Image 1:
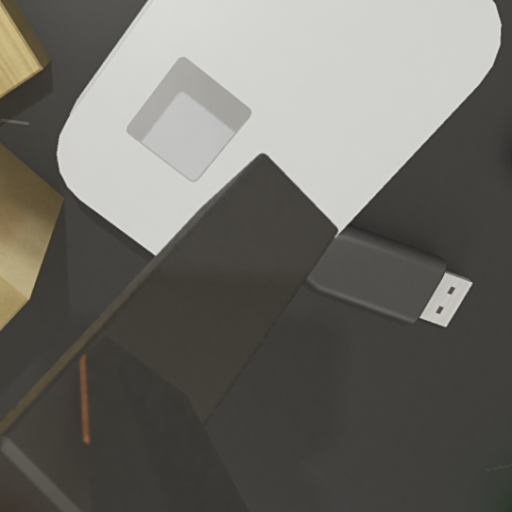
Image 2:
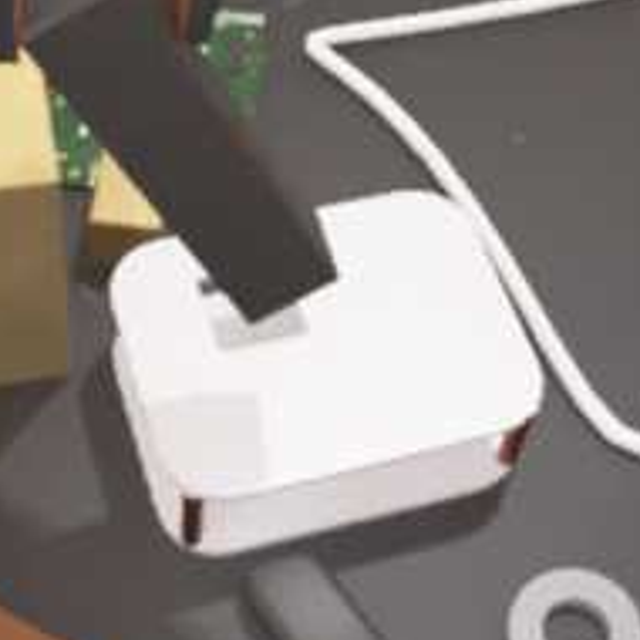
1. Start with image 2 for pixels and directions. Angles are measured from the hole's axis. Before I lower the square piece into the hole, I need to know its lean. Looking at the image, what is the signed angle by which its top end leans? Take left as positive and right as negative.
31°

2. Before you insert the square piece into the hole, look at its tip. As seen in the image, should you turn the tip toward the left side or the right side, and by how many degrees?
The left side, 31 degrees

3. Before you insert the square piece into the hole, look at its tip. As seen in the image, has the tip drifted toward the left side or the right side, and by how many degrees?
The right side, 31 degrees

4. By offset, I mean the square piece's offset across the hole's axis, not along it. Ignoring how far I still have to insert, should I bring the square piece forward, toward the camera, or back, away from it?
I should bring it back.

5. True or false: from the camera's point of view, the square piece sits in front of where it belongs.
True

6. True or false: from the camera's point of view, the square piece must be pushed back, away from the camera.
True

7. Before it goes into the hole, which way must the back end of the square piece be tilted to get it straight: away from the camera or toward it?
The back end must be tilted 2° toward the camera.

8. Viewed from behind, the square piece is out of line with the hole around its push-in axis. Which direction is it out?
Clockwise

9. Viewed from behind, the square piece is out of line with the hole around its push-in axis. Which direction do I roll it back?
Counterclockwise

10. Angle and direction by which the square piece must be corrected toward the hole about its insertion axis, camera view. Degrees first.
3° counterclockwise

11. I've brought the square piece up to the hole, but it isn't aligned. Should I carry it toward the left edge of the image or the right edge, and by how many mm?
The left edge, 7 mm

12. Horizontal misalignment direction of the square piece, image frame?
right

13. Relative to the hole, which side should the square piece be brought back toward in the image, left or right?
Left
